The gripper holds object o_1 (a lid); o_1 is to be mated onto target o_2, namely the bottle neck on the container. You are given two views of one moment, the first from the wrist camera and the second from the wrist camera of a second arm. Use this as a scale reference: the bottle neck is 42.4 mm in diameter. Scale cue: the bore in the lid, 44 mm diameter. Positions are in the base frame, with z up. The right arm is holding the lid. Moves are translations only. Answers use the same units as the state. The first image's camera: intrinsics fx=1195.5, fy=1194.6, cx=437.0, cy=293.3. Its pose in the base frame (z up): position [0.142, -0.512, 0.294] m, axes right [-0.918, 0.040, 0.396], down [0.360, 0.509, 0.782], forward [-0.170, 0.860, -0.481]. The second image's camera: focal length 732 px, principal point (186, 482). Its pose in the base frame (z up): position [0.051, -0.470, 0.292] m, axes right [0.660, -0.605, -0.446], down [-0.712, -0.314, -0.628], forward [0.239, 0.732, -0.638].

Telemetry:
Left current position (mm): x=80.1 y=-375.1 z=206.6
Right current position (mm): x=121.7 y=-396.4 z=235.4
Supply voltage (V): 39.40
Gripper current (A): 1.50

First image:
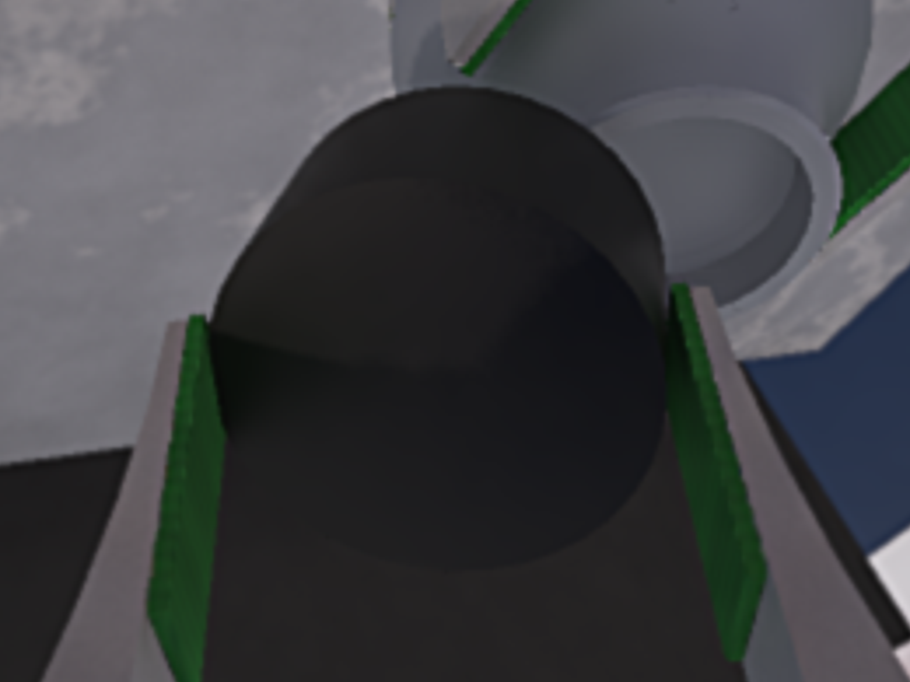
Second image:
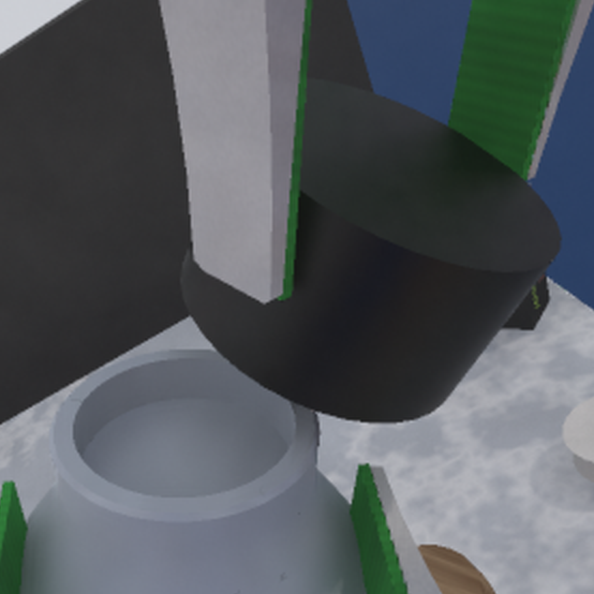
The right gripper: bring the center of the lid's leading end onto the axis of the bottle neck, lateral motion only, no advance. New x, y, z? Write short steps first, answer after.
Now at x=121.7 y=-396.4 z=235.4
Move by x=-25.6 y=2.2 z=10.0
x: 121.7 - 25.6 = 96.1
y: -396.4 + 2.2 = -394.2
z: 235.4 + 10.0 = 245.4
=> x=96.1 y=-394.2 z=245.4
